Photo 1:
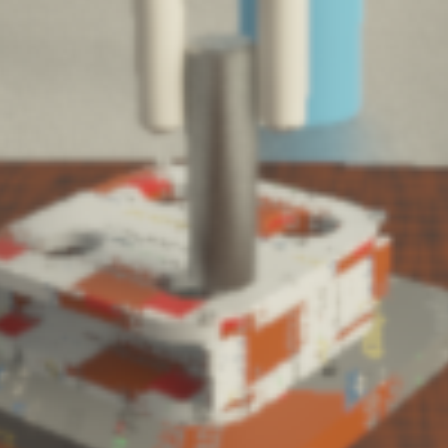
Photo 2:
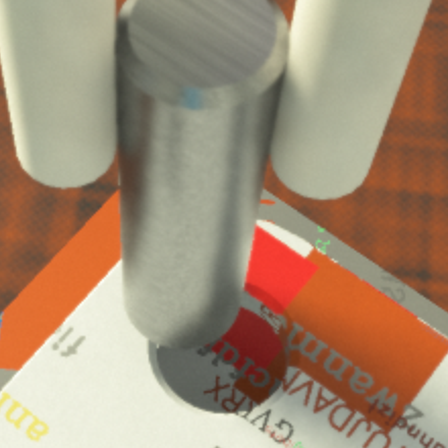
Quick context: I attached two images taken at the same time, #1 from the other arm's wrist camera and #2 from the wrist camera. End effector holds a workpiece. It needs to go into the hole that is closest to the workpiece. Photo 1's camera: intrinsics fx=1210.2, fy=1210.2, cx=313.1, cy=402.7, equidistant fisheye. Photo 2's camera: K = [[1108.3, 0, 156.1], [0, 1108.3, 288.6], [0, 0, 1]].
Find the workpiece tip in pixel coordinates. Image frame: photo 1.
[223, 282]
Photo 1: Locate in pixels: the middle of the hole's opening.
[198, 281]
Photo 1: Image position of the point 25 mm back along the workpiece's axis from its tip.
[222, 186]
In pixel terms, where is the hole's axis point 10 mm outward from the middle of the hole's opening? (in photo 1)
[197, 244]
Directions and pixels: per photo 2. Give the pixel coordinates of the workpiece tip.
[181, 298]
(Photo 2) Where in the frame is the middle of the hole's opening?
[223, 346]
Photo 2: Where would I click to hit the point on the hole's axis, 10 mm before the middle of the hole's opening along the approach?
[229, 318]
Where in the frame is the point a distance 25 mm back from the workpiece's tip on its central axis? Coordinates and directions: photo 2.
[188, 212]
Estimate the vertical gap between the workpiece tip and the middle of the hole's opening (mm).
2.5 mm
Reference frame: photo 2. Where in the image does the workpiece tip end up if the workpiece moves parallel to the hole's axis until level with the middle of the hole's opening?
[180, 305]
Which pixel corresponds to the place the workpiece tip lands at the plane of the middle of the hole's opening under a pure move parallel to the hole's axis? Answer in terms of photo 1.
[223, 291]
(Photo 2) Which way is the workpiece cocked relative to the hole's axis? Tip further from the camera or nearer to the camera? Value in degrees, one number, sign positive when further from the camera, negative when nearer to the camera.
-0.2
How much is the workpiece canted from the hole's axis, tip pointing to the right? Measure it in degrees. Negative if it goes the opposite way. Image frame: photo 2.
0.4
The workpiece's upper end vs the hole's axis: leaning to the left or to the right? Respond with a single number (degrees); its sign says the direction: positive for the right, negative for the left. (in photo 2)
-0.4
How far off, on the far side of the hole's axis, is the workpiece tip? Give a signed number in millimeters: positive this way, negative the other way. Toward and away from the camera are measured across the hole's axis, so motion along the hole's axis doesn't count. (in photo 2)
5.4
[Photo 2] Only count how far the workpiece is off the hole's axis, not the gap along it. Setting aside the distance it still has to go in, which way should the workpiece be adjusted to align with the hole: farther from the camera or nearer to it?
Nearer
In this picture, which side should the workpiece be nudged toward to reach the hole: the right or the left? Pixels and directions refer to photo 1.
It should be nudged toward the left.
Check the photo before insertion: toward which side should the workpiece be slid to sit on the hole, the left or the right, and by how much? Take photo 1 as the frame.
The left, 6.0 mm
